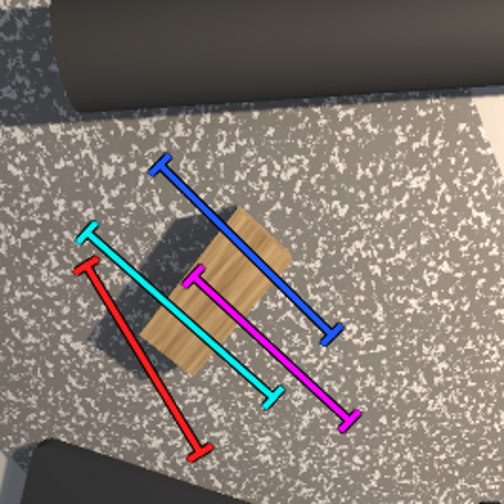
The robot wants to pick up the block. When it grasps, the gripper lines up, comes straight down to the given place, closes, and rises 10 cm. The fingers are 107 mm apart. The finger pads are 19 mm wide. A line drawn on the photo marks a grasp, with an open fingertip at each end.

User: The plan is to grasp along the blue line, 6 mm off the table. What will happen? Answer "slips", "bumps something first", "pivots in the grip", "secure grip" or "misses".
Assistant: secure grip
